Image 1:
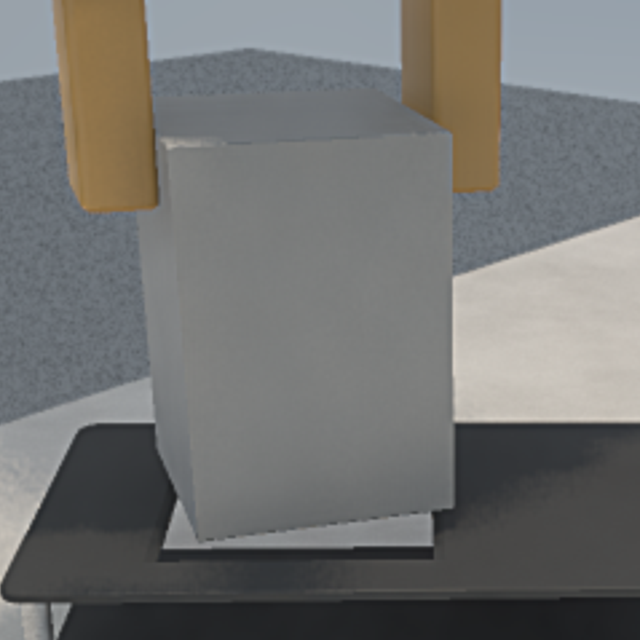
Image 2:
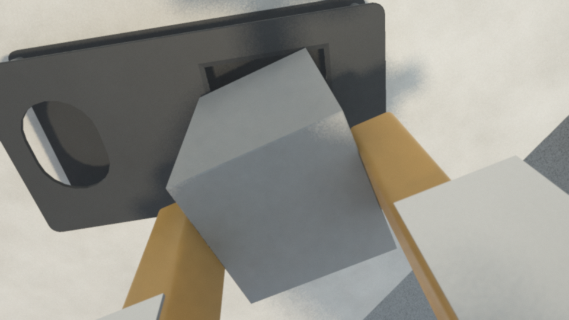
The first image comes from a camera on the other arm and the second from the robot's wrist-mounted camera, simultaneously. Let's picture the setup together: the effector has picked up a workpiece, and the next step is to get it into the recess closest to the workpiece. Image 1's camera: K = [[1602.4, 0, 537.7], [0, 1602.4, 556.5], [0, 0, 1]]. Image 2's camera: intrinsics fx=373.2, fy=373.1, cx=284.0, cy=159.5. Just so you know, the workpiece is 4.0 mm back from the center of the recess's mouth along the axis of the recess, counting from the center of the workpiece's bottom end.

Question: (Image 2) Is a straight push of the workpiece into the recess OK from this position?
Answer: Not yet. Turn the workpiece 16° clockwise, as seen from its rear end. Move the workpiece 2.0 mm nearer to the camera. Then guide it straight in.
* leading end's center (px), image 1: (299, 478)
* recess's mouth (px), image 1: (303, 501)
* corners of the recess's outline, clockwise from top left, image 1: (188, 455), (428, 454), (434, 554), (155, 557)
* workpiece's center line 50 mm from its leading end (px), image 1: (287, 224)
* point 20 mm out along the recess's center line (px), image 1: (299, 404)
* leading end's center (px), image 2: (276, 122)
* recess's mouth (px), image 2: (273, 114)
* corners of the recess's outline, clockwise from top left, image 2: (203, 68), (324, 48), (333, 155), (229, 171)
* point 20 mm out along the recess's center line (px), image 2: (275, 133)
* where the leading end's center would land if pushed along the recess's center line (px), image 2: (275, 118)
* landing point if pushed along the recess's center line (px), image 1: (300, 497)
